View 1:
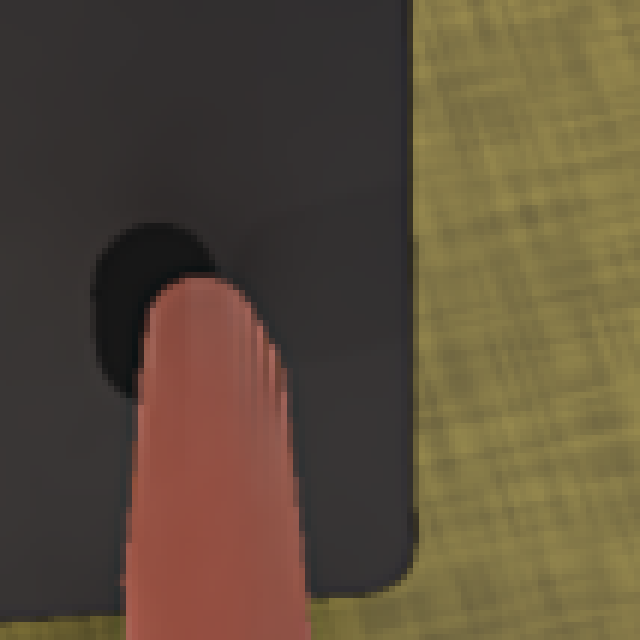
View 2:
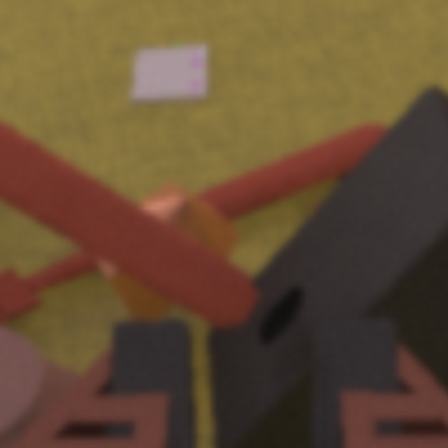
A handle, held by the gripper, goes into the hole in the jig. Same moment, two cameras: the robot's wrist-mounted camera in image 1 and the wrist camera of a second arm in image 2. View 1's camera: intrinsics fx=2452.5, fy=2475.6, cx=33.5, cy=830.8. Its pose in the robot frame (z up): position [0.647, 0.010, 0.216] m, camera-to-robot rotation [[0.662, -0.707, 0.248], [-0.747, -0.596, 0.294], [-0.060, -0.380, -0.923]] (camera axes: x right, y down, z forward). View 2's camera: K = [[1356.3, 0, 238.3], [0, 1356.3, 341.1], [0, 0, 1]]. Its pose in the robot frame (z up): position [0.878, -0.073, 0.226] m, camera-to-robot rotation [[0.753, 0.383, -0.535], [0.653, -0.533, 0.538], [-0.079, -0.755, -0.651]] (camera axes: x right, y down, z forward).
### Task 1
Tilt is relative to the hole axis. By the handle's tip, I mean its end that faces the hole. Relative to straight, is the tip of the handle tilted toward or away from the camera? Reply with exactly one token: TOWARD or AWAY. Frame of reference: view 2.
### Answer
TOWARD
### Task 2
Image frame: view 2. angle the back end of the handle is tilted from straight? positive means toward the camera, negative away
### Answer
-3°
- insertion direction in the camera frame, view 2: [0.80, 0.42, 0.43]
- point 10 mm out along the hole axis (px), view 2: (242, 294)
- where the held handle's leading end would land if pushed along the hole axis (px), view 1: (207, 312)
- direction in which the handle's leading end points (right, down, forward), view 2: [0.80, 0.47, 0.38]
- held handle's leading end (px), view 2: (246, 308)
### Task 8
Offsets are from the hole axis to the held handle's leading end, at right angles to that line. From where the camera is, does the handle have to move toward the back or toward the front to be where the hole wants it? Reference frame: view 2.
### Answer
back
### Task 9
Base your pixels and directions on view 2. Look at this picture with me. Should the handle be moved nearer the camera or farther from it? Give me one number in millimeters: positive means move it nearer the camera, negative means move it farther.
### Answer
-3.5 mm
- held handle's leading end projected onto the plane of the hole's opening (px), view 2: (282, 328)
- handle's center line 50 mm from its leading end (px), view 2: (34, 181)
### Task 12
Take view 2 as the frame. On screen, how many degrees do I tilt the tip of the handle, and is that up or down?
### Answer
3°, up
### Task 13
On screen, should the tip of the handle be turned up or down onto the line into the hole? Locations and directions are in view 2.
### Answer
up
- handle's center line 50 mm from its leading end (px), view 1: (217, 561)
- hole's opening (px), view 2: (281, 315)
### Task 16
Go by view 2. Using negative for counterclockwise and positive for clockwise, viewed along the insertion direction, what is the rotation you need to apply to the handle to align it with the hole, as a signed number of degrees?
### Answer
+27°
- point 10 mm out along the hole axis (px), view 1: (162, 349)
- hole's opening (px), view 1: (157, 315)
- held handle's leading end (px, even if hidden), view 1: (215, 343)
